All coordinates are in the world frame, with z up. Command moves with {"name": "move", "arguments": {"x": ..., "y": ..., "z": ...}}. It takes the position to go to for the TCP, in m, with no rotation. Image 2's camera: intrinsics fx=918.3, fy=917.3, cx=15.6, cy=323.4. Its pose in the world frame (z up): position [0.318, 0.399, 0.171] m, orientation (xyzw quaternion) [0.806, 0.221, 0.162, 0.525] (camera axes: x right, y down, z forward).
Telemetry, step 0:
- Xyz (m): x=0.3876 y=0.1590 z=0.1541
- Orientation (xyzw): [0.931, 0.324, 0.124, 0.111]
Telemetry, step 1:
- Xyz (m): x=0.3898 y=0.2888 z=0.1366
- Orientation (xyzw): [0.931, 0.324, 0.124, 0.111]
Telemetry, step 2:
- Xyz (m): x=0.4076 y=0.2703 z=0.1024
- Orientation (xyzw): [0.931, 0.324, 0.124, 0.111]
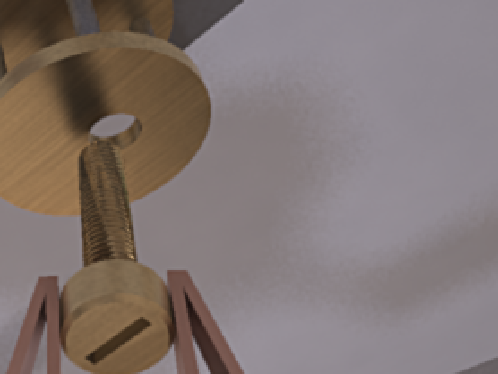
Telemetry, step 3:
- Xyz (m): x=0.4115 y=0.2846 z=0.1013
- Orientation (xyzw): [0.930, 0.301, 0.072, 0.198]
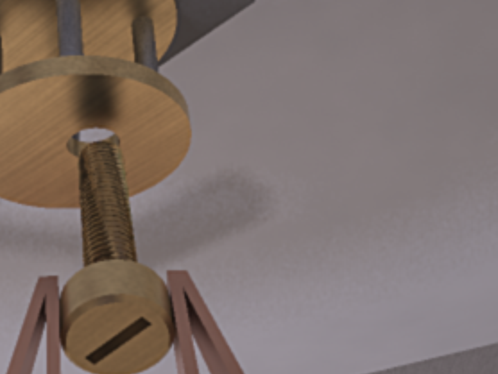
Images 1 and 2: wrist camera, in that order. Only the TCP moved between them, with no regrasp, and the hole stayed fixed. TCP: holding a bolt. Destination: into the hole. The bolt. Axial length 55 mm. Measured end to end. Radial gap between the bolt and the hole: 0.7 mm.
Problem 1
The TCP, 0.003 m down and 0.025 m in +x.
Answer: {"name": "move", "arguments": {"x": 0.4365, "y": 0.2846, "z": 0.0983}}
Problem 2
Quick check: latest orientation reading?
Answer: [0.930, 0.301, 0.072, 0.198]
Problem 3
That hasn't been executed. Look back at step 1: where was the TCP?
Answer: x=0.3898 y=0.2888 z=0.1366
